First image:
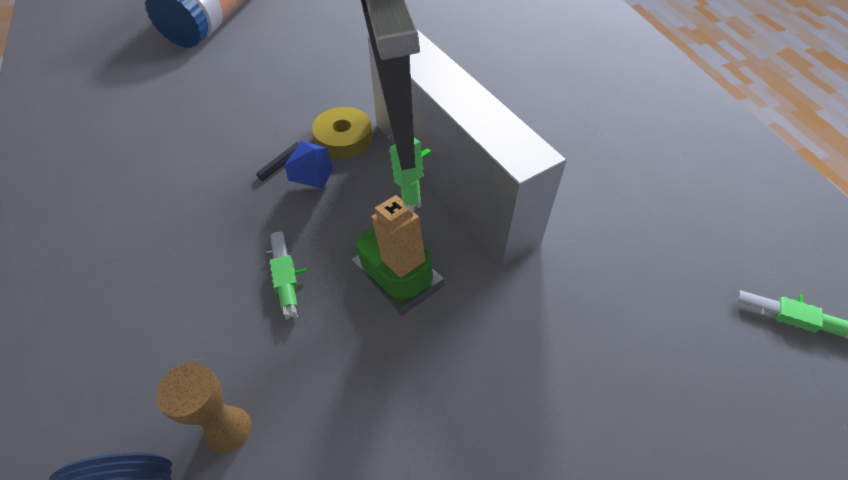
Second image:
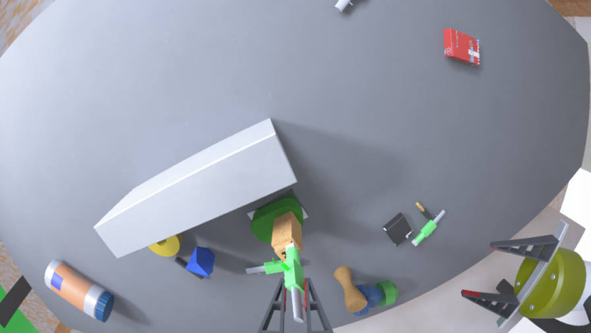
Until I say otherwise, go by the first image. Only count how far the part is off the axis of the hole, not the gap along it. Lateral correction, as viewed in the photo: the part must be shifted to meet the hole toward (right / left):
Left

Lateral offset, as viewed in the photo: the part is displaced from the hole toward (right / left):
Right

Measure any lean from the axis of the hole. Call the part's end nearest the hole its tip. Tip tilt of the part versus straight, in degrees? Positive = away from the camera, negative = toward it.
+3°

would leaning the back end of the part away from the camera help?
yes

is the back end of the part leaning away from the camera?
no

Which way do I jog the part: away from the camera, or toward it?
away

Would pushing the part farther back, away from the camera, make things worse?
No

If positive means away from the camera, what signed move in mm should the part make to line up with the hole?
+3.2 mm

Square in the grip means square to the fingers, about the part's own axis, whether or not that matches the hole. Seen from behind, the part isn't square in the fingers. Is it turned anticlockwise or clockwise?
anticlockwise

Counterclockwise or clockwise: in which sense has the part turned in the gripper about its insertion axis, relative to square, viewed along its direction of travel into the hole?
Counterclockwise

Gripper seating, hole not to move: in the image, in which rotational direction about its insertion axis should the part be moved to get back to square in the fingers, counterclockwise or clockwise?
Clockwise
